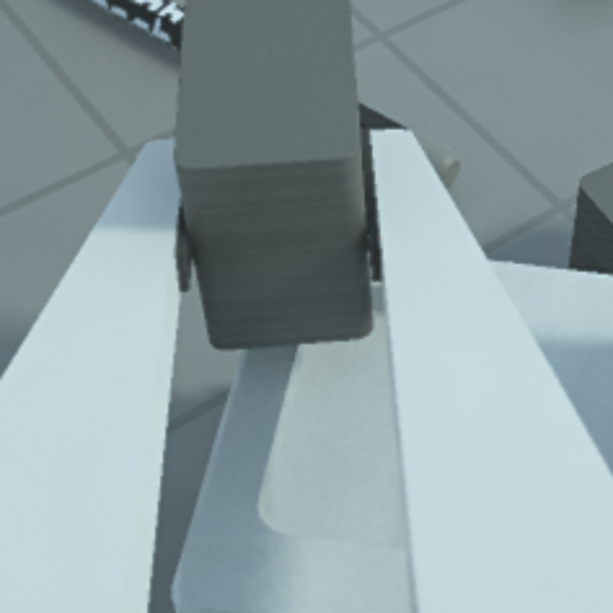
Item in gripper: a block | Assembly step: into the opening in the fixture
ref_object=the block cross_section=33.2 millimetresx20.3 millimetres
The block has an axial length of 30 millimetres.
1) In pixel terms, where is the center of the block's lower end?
(290, 248)

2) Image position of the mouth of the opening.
(383, 407)

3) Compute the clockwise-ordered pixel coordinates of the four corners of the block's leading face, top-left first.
(215, 168), (362, 157), (374, 339), (208, 352)

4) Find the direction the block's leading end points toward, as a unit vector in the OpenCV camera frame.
[0.00, 0.73, 0.68]

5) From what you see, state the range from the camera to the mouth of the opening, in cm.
18.3 cm

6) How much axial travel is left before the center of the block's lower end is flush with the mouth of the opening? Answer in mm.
3 mm

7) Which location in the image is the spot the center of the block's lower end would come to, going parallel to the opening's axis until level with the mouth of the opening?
(291, 264)

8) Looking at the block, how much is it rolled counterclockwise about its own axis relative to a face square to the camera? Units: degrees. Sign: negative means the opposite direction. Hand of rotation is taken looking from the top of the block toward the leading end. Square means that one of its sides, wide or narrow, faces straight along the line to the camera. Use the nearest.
-5

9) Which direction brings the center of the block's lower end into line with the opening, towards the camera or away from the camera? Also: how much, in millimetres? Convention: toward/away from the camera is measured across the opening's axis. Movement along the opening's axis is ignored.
Towards, 23 mm

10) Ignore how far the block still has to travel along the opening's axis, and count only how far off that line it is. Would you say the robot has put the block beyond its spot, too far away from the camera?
Yes

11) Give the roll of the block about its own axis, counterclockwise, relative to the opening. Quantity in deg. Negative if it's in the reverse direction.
13

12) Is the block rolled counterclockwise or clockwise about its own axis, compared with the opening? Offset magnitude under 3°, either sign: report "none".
Counterclockwise

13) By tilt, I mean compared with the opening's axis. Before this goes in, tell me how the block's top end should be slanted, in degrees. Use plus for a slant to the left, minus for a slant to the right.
-2°

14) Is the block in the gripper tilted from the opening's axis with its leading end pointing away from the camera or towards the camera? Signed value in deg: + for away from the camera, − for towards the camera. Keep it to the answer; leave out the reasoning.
-4

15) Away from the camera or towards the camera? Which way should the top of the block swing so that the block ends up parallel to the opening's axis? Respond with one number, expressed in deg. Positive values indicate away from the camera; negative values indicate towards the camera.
-4

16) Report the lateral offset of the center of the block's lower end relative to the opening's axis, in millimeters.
26 mm
